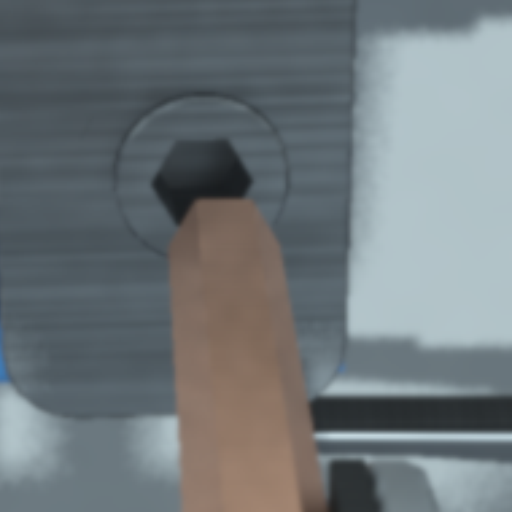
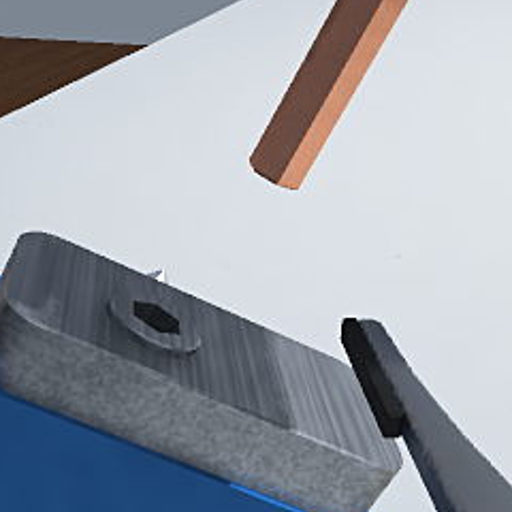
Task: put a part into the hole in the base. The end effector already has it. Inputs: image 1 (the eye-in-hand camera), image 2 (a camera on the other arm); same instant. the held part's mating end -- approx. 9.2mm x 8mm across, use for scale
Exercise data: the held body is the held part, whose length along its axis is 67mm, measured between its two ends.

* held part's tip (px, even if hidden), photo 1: (223, 242)
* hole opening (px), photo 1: (202, 182)
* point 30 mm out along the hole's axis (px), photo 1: (226, 301)
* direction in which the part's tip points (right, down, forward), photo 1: [0.02, -0.42, 0.91]
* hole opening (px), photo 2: (156, 317)
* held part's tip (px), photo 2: (271, 177)
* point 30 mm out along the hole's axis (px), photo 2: (243, 163)
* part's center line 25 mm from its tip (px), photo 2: (356, 27)
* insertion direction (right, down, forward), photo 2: [-0.43, 0.81, 0.41]
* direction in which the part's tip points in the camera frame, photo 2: [-0.43, 0.82, 0.37]
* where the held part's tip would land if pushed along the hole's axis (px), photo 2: (183, 328)
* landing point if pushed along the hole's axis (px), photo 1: (199, 131)

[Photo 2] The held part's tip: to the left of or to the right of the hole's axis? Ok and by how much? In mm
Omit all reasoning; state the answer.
right, 4.9 mm

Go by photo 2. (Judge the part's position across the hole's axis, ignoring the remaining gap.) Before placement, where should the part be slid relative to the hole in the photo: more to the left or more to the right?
It should be slid more to the left.

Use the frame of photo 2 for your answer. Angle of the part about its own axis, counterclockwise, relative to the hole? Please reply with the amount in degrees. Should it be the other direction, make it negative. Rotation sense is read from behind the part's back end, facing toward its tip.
0

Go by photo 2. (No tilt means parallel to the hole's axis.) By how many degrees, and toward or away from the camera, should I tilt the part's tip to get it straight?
2 degrees, away from the camera.

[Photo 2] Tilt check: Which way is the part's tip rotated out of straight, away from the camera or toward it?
The tip is rotated 2° toward the camera.

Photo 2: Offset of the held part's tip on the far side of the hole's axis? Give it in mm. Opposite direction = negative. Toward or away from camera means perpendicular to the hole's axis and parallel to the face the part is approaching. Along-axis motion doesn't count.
1.6

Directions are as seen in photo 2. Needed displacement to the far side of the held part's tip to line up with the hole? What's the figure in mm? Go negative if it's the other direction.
-1.6

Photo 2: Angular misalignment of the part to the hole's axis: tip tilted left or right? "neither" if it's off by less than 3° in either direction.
neither
